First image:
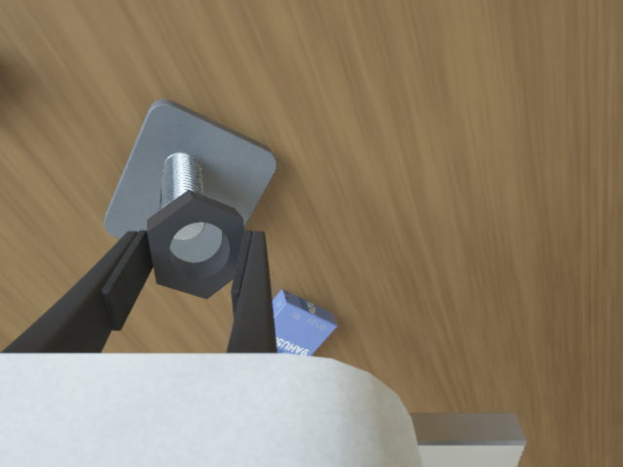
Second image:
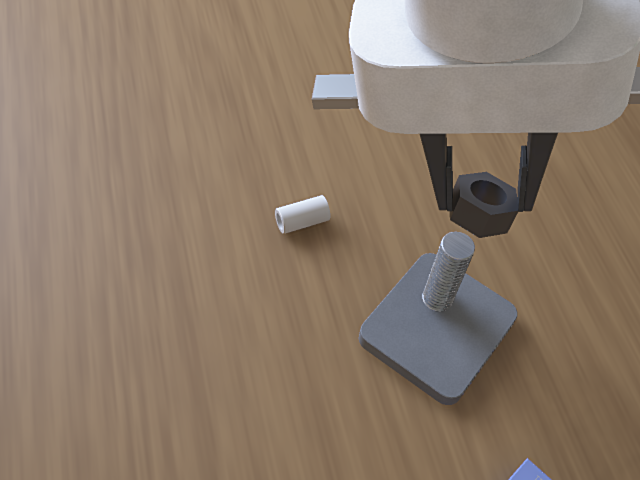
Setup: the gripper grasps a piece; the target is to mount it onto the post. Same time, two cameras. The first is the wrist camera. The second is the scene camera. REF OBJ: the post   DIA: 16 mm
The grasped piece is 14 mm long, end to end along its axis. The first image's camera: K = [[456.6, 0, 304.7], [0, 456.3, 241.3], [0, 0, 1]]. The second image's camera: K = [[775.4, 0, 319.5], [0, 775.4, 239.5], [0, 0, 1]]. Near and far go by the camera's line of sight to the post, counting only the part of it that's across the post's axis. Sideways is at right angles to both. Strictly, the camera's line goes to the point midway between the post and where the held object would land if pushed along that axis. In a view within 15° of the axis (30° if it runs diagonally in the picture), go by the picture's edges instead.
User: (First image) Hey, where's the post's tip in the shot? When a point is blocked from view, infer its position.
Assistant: (182, 221)
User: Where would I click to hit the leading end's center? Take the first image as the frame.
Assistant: (195, 237)
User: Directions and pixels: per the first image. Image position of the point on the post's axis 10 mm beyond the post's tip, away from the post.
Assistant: (182, 236)
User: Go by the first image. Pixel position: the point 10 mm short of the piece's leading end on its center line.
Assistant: (198, 247)
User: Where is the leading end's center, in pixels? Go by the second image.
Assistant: (477, 216)
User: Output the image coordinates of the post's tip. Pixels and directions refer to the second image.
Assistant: (458, 244)
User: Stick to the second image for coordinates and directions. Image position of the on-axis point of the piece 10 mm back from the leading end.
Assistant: (485, 198)
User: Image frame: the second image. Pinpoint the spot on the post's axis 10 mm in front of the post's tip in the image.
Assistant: (463, 232)
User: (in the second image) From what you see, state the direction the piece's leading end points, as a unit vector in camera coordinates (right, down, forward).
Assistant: [-0.21, 0.71, 0.67]
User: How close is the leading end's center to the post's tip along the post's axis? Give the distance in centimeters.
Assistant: 1.80 cm
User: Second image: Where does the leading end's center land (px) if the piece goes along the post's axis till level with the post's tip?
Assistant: (467, 239)
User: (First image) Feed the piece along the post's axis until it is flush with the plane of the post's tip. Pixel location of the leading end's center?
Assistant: (193, 210)
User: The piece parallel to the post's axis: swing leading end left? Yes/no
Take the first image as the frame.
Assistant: No
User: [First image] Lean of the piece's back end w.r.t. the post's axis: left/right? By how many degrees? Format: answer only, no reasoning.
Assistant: Right, 4.8 deg
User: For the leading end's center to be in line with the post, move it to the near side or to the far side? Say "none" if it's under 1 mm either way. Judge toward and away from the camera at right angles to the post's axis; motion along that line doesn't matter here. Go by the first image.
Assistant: Far side
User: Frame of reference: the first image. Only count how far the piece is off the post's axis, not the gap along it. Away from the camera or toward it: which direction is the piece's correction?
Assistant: Away from the camera.
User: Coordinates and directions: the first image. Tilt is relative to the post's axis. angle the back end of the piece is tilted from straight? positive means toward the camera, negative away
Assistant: +13.3°
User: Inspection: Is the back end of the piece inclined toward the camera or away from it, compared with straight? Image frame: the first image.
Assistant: The back end is inclined 13.3° toward the camera.
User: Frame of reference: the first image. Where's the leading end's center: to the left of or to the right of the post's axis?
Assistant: Right
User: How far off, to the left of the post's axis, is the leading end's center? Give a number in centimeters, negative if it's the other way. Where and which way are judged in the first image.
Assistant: -0.38
